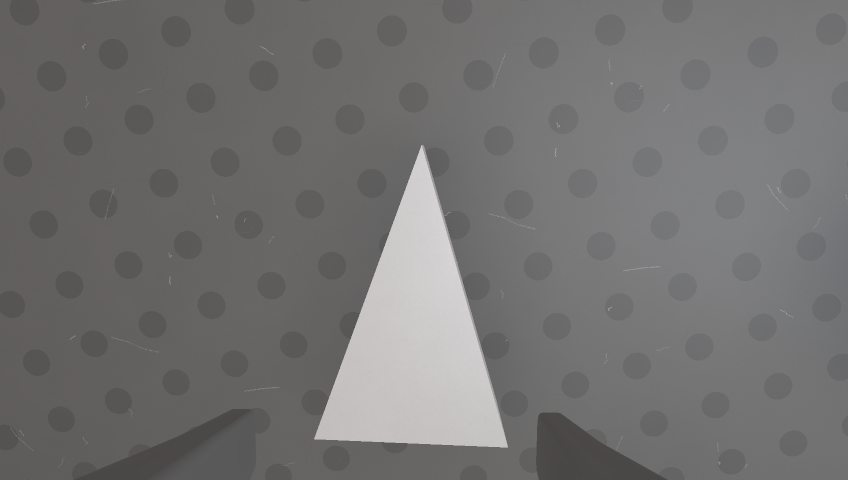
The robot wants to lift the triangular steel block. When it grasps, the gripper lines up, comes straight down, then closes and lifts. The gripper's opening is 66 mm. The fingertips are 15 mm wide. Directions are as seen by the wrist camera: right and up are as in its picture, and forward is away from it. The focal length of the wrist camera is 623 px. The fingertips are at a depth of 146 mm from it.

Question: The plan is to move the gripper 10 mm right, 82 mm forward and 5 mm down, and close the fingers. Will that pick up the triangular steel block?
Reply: No.

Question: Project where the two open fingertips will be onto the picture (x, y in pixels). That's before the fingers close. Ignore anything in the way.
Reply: [342, 379] and [522, 381]

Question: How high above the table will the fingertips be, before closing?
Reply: 18 mm
